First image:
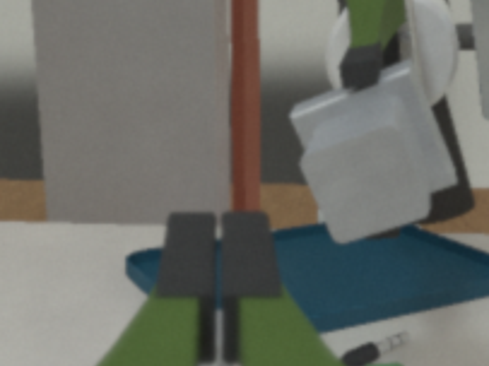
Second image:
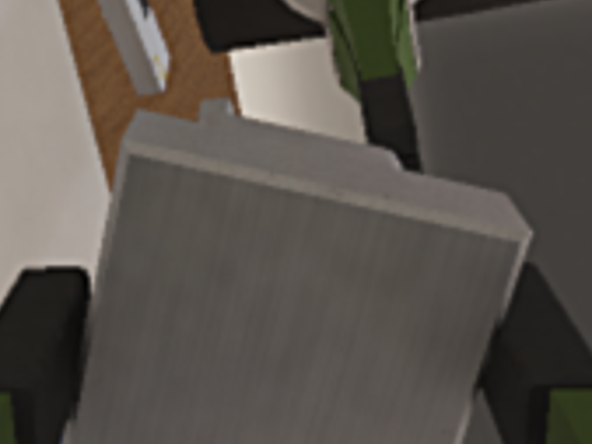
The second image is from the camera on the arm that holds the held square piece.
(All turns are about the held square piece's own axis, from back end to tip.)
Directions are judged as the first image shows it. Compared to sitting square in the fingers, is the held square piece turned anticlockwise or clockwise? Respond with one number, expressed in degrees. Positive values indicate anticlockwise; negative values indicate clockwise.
14
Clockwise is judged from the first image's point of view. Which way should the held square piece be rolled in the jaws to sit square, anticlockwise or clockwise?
Clockwise
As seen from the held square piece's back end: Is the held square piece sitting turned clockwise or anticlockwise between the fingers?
Clockwise
